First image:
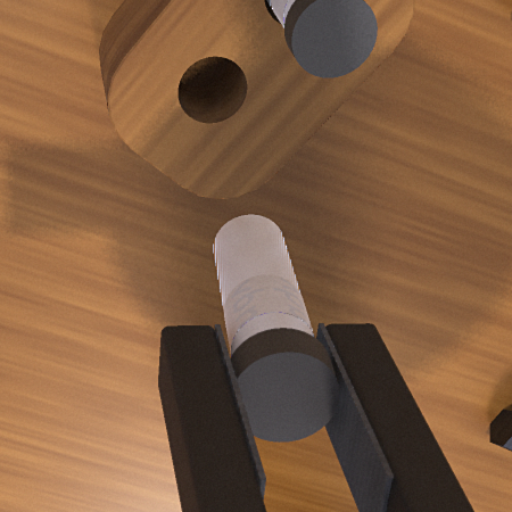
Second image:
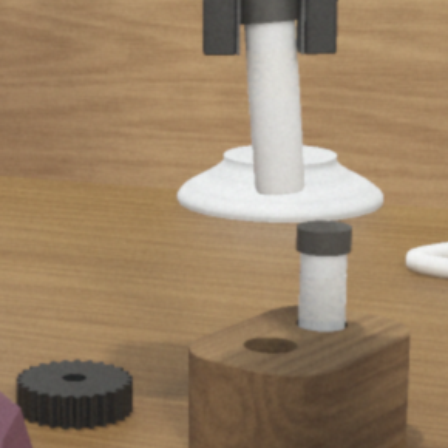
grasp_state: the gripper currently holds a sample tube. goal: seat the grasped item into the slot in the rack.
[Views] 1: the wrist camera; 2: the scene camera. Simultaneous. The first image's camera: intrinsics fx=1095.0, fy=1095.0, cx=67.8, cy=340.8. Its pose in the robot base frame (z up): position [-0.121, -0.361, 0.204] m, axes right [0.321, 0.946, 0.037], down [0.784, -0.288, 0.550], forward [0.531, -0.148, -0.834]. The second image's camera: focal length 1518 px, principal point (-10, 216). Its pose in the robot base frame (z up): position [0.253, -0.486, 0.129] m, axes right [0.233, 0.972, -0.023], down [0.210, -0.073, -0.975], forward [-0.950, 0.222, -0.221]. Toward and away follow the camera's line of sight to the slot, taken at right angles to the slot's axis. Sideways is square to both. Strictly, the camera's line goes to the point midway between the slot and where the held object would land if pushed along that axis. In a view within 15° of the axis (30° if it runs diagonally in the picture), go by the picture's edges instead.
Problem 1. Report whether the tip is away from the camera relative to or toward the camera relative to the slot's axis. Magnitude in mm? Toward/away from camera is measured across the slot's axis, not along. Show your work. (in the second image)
The second image: tip at (279, 191), slot at (270, 345)
The first image: tip at (248, 244), slot at (212, 90)
Let g be the gap along the axis, d the offset away from the second image's camera, and s the offset to the right in the second image
s ≈ 1.4 mm
In the second image it looks 32.4 mm out along the axis: 0.95 g + 0.3 d = 32.4
In the first image it looks 22.7 mm out along the axis: 0.38 g - 0.8 d + 0.46 s = 22.7
Solving: g = 37.2 mm, d = -9.9 mm
Answer: toward, 9.9 mm

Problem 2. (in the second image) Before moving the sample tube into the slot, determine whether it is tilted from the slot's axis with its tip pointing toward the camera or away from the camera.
toward

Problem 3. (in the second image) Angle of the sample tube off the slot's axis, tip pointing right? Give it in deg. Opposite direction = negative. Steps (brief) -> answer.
Tip at (279, 191)
30 mm back along its center line: (271, 49)
If it were straight, that would be at (282, 49)
The difference has a component of 11.6 px left
At about 4.91 px/mm, that's 11.6 / 4.91 = 2.4 mm
Its tail end leans asin(2.4 / 30) = 5° that way, so its tip points right
Answer: 5
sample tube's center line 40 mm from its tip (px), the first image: (283, 392)
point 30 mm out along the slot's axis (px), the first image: (242, 163)
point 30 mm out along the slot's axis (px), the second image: (272, 213)
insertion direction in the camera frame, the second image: [0.02, 0.97, 0.22]
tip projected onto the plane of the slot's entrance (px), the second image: (276, 359)
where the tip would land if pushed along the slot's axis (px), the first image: (211, 144)
